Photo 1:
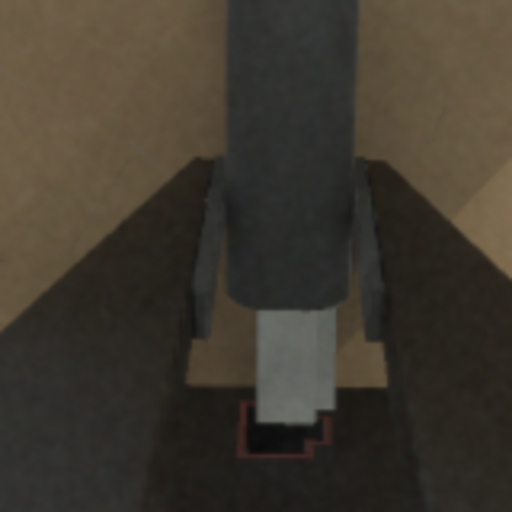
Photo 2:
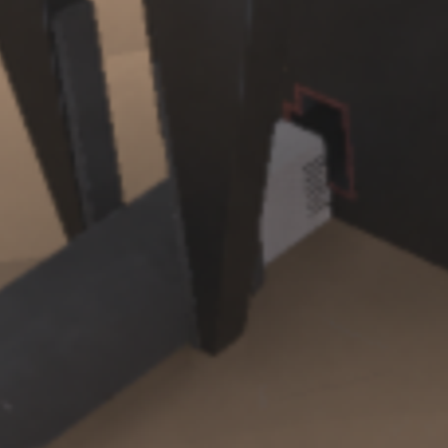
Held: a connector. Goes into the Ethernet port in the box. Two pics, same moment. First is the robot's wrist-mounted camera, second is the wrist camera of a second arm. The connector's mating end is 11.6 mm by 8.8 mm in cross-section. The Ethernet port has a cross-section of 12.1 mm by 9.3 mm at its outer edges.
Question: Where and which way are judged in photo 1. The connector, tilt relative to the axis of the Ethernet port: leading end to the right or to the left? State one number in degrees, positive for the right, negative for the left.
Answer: 0
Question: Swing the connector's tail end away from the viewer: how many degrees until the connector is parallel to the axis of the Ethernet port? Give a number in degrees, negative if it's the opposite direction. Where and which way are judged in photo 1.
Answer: 0
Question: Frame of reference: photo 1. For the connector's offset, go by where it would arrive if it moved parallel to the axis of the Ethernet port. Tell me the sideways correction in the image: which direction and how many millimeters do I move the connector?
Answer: Left, 1.3 mm
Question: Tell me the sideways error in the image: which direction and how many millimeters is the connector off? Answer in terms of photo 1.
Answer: Right, 1.3 mm
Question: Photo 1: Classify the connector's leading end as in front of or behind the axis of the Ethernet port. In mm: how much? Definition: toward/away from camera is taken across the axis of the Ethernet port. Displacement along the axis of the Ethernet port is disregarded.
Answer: 3.2 mm behind
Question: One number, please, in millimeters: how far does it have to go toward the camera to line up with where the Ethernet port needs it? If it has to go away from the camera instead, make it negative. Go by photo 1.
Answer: +3.2 mm
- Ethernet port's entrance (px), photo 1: [275, 429]
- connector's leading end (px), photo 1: [286, 400]
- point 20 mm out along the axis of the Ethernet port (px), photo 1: [276, 272]
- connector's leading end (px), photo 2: [307, 168]
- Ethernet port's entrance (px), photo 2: [325, 142]
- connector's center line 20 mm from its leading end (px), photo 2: [193, 248]
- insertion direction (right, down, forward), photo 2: [0.66, -0.50, 0.56]
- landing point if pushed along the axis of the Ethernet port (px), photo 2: [319, 160]
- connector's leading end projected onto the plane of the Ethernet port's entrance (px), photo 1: [286, 416]
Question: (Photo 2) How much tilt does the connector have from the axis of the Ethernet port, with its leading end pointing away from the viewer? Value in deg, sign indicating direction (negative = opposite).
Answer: 0
